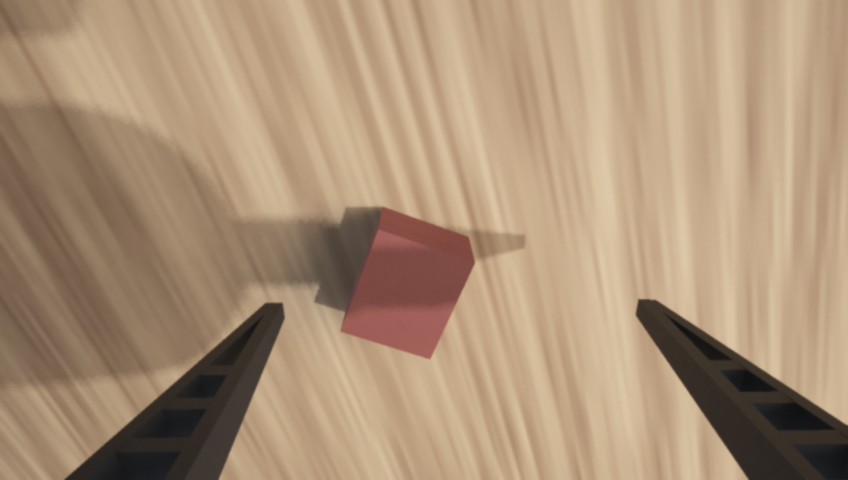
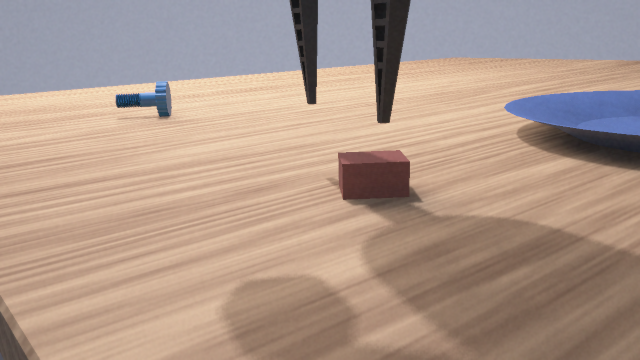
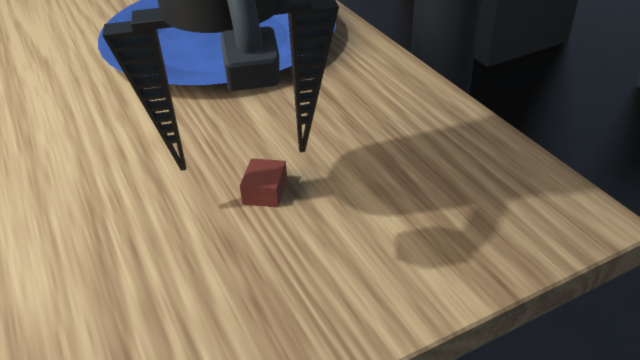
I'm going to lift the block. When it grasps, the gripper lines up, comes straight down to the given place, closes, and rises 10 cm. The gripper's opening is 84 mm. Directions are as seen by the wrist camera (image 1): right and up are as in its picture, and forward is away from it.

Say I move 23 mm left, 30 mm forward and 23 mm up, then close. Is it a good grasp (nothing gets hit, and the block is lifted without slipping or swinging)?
No.

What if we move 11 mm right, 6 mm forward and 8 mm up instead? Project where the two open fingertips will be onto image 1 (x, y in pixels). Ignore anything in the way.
(337, 274) and (671, 271)

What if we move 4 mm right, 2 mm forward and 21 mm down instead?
(302, 395) and (647, 391)
